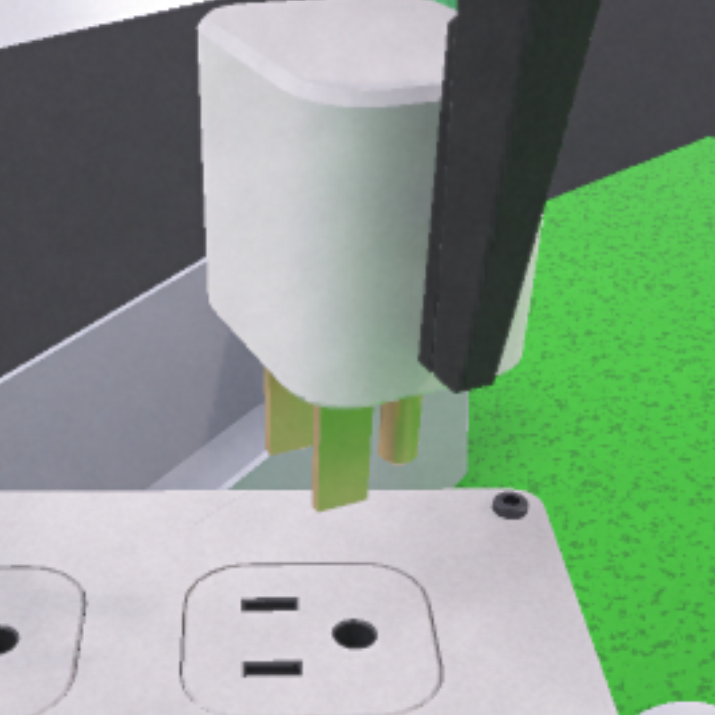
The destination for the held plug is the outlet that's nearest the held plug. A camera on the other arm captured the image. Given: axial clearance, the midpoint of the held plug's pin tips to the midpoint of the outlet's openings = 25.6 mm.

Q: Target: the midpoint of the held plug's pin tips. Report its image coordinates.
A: x=353, y=466
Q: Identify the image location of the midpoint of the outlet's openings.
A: x=310, y=634
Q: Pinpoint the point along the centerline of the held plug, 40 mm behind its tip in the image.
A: x=372, y=112
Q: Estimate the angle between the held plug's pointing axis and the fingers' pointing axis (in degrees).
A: 0 deg
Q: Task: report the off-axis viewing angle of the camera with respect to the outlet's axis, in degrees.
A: 49 deg
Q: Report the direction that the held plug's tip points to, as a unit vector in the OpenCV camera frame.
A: [-0.05, 0.76, 0.65]
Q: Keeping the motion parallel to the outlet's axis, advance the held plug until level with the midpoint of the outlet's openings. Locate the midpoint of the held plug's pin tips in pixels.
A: x=345, y=630
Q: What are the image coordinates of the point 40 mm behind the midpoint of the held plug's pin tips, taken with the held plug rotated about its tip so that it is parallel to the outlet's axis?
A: x=372, y=111
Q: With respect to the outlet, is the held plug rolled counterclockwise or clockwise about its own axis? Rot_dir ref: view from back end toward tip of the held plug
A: Counterclockwise
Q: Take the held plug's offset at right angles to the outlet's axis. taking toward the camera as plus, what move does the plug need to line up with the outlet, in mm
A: +1.1 mm
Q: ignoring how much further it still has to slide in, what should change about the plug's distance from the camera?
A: make it closer
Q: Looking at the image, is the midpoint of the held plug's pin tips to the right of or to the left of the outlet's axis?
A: Right
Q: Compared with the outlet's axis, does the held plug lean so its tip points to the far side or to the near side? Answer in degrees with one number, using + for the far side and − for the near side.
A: 0
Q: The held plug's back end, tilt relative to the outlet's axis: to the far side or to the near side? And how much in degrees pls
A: 0 deg
